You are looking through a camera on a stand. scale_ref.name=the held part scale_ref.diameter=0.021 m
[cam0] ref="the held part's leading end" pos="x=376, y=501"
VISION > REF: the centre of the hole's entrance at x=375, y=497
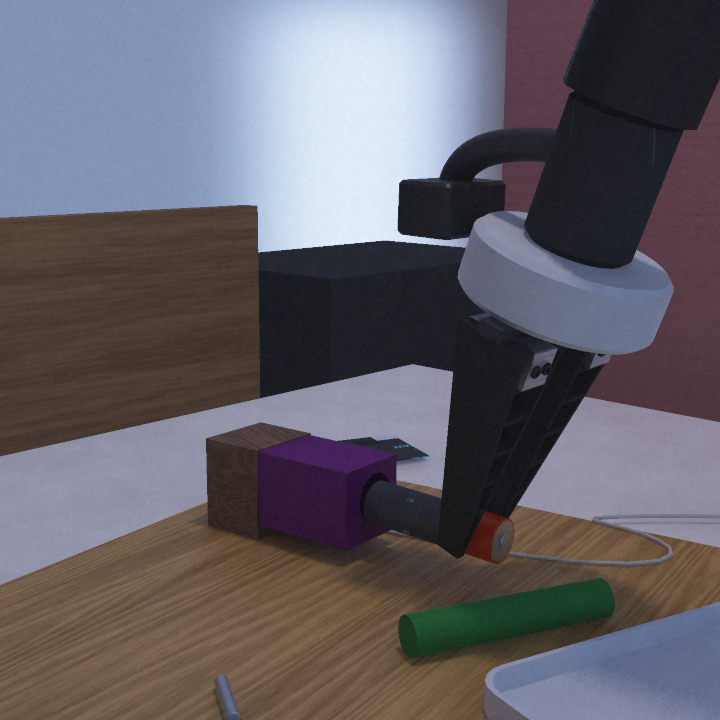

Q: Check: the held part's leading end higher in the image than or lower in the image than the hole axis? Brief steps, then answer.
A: Tip at x=376, y=501, hole at x=375, y=497
Gap along the axis ≈ 0.6 mm
Pushed straight in, it lands at x=375, y=501
Its miss has a component of 4.0 px toward the bottom of the picture
Scale that way ≈ 2.1 px/mm
Offset = 4.0 / 2.1 = 1.9 mm
Answer: lower

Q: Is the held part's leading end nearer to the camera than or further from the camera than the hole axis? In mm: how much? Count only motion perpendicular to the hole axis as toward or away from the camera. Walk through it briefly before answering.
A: Tip at x=376, y=501, hole at x=375, y=497
Gap along the axis ≈ 0.6 mm
Pushed straight in, it lands at x=375, y=501
Its miss has a component of 1.0 px further from the camera
Scale that way ≈ 1.19 px/mm
Offset = 1.0 / 1.19 = 0.8 mm
Answer: 0.8 mm further

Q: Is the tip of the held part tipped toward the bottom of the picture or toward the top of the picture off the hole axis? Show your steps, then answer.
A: Tip at x=376, y=501
50 mm back along its center line: x=464, y=529
If it were straight, that would be at x=464, y=524
The difference has a component of 4.9 px toward the bottom of the picture
At about 2.23 px/mm, that's 4.9 / 2.23 = 2.2 mm
Its rear end leans asin(2.2 / 50) = 3° that way, so its tip points toward the top of the picture
Answer: up
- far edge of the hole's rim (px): x=388, y=500
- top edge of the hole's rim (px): x=381, y=472
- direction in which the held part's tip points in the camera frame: [-0.79, -0.17, 0.59]
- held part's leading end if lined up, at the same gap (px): x=376, y=497
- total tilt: 3°
